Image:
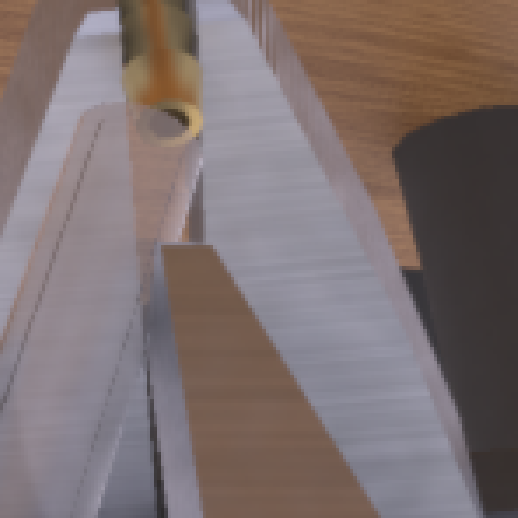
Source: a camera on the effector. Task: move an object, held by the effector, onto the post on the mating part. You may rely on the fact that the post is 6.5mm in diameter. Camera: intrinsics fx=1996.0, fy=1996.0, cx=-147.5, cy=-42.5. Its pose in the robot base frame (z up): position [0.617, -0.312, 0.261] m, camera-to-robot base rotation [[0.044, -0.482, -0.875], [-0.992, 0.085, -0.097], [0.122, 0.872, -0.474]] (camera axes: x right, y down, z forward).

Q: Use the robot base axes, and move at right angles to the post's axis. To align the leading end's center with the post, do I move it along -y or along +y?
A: -y

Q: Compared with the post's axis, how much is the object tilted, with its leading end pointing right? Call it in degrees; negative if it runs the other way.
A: 21

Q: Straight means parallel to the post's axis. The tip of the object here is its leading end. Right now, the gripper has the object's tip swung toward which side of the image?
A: Right

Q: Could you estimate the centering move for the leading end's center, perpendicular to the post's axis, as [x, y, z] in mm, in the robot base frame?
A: [0.3, -2.4, 0.3]

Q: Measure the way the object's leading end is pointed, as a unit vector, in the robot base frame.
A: [-0.19, -0.46, -0.87]

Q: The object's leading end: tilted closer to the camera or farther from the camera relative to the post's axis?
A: Closer

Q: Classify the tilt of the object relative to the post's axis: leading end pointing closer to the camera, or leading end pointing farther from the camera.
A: Closer

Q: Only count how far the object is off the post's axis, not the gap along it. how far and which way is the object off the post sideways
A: 2 mm left

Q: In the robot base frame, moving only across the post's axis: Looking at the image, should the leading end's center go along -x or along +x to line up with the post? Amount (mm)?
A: 0 mm

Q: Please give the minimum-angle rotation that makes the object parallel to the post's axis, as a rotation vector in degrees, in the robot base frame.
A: [17, 9, -9]
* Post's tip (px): (169, 123)
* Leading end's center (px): (140, 141)
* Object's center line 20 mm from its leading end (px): (69, 358)
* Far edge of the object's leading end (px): (148, 181)
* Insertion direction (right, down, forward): [0.01, -0.63, 0.78]
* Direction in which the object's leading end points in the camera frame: [0.34, -0.71, 0.62]
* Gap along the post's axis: 2 mm
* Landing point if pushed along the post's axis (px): (137, 124)
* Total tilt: 21°
